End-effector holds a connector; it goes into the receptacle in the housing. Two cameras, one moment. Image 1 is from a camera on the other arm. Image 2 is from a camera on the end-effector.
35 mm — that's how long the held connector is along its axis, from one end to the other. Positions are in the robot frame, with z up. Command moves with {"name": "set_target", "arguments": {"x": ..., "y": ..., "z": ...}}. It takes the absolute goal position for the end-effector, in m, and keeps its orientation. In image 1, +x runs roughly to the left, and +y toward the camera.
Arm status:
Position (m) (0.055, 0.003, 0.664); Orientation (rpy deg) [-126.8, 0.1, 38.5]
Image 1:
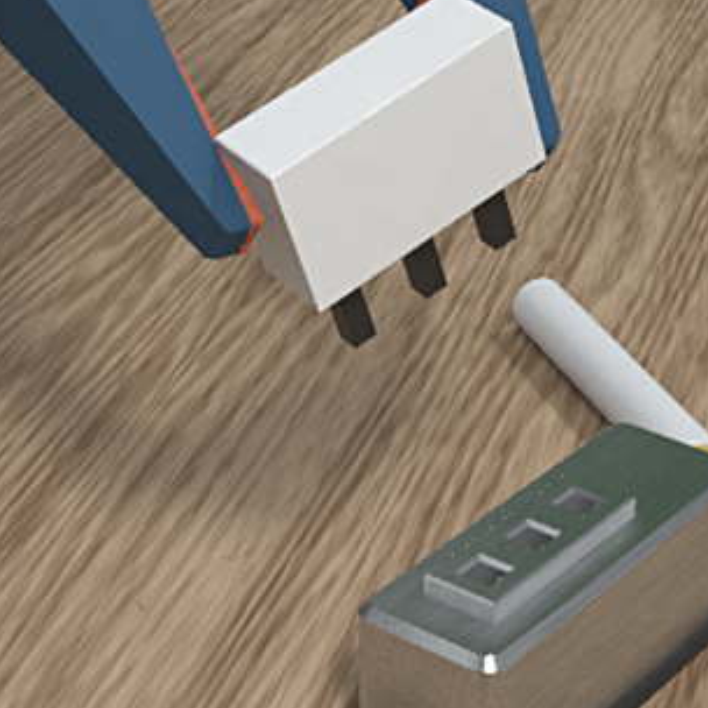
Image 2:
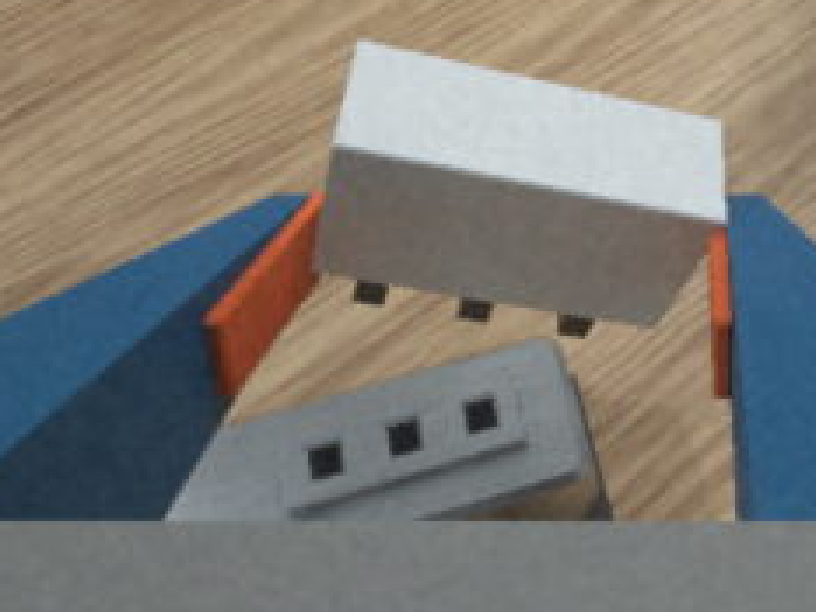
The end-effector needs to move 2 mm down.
{"name": "set_target", "arguments": {"x": 0.055, "y": 0.003, "z": 0.662}}

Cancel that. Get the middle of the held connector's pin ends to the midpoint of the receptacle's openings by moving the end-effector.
{"name": "set_target", "arguments": {"x": 0.040, "y": -0.009, "z": 0.618}}
